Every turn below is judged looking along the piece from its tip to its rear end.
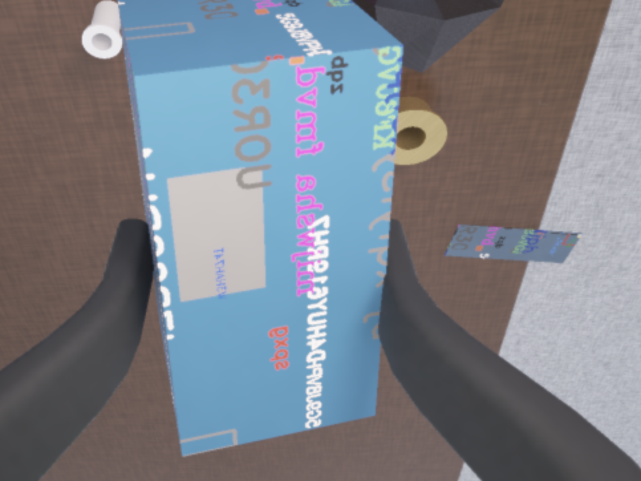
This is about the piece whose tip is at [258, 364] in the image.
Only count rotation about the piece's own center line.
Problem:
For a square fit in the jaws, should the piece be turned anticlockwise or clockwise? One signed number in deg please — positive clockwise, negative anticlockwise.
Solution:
-13

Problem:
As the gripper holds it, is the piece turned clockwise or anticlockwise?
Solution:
clockwise
